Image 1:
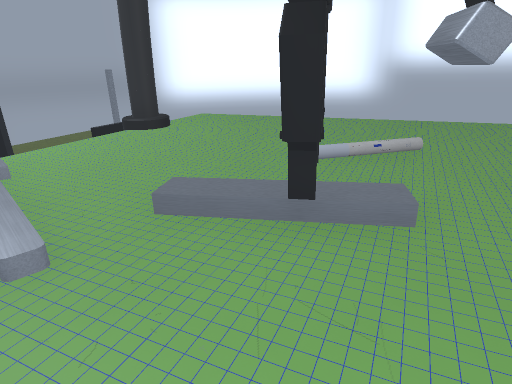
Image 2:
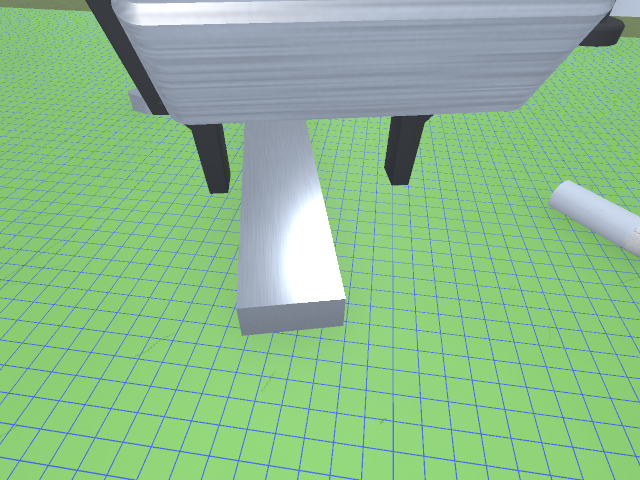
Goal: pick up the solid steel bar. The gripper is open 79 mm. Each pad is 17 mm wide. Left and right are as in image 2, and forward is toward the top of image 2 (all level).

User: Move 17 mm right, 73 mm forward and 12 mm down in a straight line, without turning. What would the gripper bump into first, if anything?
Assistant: The solid steel bar
